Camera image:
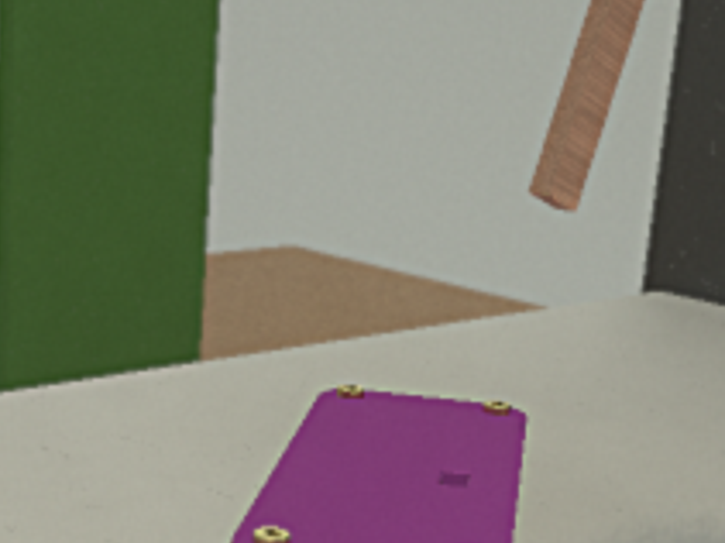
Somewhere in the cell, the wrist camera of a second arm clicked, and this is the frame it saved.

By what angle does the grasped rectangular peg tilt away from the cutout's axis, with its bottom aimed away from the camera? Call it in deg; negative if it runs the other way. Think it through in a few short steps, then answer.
If it were straight, the grasped rectangular peg would be seen about 82° from end-on
It's seen about 101° from end-on
Its back end leans 101 - 82 = 19° away from the camera, so its bottom points towards the camera
Final answer: -19
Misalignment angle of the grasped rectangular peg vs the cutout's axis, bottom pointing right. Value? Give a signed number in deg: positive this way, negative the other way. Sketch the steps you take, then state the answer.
Bottom at (551, 202)
20 mm back along its center line: (594, 71)
If it were straight, that would be at (568, 61)
The difference has a component of 28.5 px right
At about 7.04 px/mm, that's 28.5 / 7.04 = 4.0 mm
Its back end leans asin(4.0 / 20) = 12° that way, so its bottom points left
Final answer: -12
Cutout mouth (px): (454, 477)
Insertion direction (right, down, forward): [-0.07, 0.95, 0.31]
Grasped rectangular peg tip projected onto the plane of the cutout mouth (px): (518, 484)
